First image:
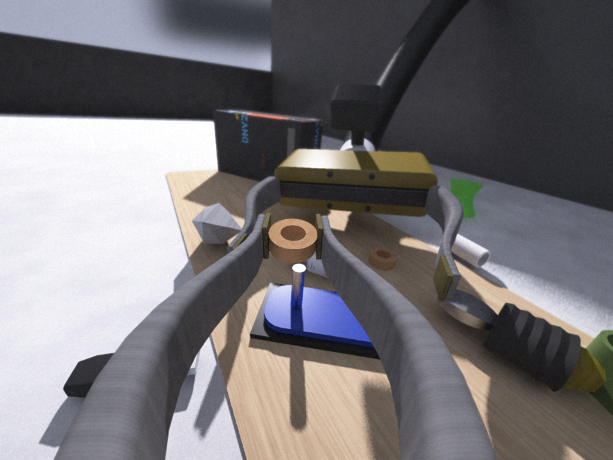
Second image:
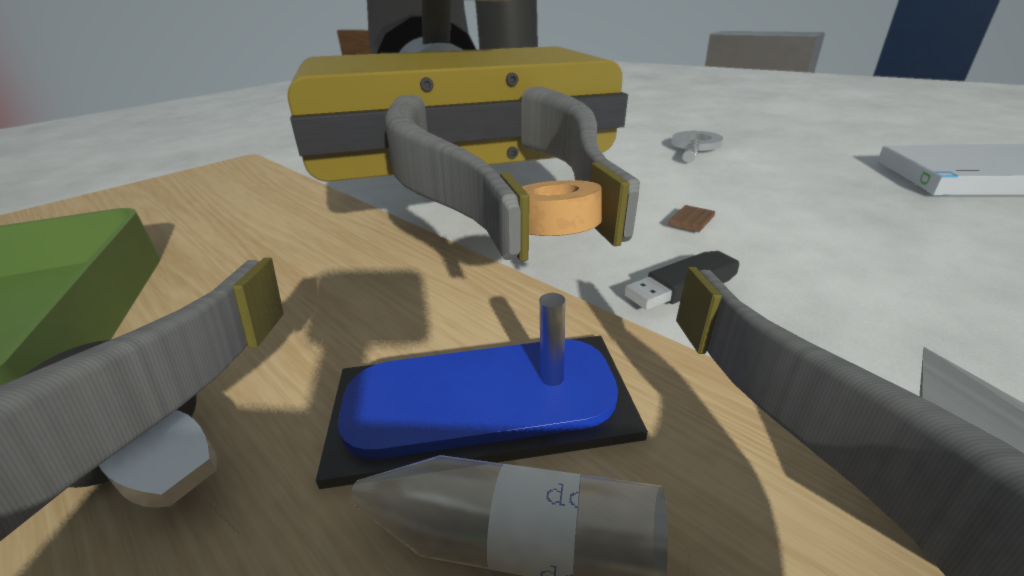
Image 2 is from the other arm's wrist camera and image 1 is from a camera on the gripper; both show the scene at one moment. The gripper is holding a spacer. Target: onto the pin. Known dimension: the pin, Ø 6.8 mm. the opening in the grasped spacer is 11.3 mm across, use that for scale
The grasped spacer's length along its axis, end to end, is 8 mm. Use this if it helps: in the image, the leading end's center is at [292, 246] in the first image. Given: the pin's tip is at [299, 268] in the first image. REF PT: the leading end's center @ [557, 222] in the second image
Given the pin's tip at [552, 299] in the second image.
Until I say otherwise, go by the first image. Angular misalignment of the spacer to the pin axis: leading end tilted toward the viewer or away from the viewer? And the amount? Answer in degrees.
away, 9 degrees
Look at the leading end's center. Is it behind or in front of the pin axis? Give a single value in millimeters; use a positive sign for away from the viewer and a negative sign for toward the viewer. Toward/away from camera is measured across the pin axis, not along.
-7
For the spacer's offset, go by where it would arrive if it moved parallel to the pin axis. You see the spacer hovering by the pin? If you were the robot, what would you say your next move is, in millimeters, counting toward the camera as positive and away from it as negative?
-7 mm
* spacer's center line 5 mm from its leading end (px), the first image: [292, 238]
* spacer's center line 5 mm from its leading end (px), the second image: [556, 203]
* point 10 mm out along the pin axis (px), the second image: [552, 266]
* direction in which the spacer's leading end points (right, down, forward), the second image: [0.09, 0.91, 0.40]
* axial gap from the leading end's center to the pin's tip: 18 mm
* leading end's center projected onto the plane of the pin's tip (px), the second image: [557, 282]
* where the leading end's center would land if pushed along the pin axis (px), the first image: [290, 276]
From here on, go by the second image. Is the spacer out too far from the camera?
Yes
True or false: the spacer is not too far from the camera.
False
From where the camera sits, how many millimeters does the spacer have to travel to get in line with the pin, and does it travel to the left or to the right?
1 mm, to the left
